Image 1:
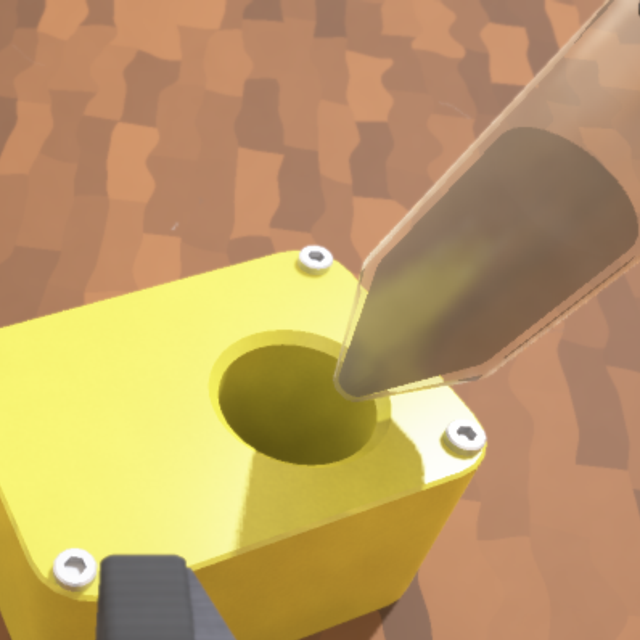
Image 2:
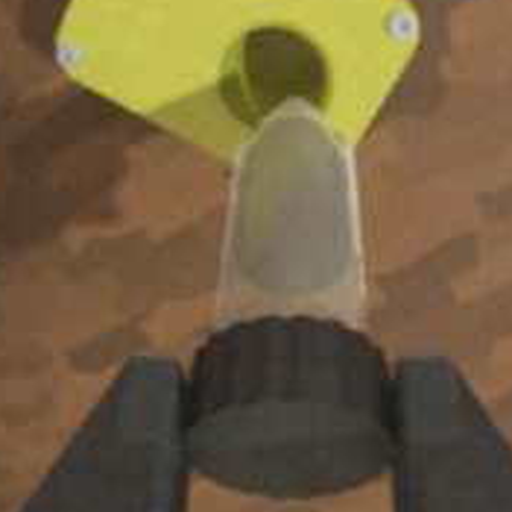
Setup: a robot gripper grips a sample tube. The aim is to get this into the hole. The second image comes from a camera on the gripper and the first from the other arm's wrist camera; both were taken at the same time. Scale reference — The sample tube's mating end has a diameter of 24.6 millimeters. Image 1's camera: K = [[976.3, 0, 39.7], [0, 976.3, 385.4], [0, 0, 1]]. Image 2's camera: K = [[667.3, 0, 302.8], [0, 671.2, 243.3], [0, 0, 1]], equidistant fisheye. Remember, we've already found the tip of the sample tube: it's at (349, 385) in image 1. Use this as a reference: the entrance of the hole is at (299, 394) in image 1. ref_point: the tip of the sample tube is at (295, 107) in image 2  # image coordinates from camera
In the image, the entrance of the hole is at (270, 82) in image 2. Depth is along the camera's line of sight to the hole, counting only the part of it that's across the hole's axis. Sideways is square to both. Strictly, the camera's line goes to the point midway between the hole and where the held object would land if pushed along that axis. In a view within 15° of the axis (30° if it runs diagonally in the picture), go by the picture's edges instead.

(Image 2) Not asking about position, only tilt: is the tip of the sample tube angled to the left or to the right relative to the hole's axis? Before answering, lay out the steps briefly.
Tip at (295, 107)
50 mm back along its center line: (292, 263)
If it were straight, that would be at (266, 183)
The difference has a component of 22.8 px to the right
At about 5.83 px/mm, that's 22.8 / 5.83 = 3.9 mm
Its tail end leans asin(3.9 / 50) = 4° that way, so its tip points to the left
Answer: left
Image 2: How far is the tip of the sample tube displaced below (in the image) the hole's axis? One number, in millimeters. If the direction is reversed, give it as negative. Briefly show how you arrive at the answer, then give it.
Tip at (295, 107), hole at (270, 82)
Gap along the axis ≈ 1.2 mm
Pushed straight in, it lands at (296, 106)
Its miss has a component of 23.8 px toward the bottom of the picture
Scale that way ≈ 4.14 px/mm
Offset = 23.8 / 4.14 = 5.7 mm
Answer: 5.7
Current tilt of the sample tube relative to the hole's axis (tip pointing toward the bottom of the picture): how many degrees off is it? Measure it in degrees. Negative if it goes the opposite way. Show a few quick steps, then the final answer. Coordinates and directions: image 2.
Tip at (295, 107)
50 mm back along its center line: (292, 263)
If it were straight, that would be at (266, 183)
The difference has a component of 86.1 px toward the bottom of the picture
At about 5.38 px/mm, that's 86.1 / 5.38 = 16.0 mm
Its tail end leans asin(16.0 / 50) = 19° that way, so its tip points toward the top of the picture
Answer: -19
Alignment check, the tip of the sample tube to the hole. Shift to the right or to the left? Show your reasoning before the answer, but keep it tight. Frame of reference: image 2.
Tip at (295, 107), hole at (270, 82)
Gap along the axis ≈ 1.2 mm
Pushed straight in, it lands at (296, 106)
Its miss has a component of 25.6 px to the right
Scale that way ≈ 4.24 px/mm
Offset = 25.6 / 4.24 = 6.0 mm
Answer: left
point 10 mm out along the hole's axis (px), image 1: (312, 353)
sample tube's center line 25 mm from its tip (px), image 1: (446, 298)
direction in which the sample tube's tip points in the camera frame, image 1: [-0.30, 0.51, 0.81]
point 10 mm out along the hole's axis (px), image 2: (264, 91)
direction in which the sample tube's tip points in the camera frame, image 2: [0.00, -0.70, 0.71]
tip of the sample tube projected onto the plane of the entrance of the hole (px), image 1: (348, 390)
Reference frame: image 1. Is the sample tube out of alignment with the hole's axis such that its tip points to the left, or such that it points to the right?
left
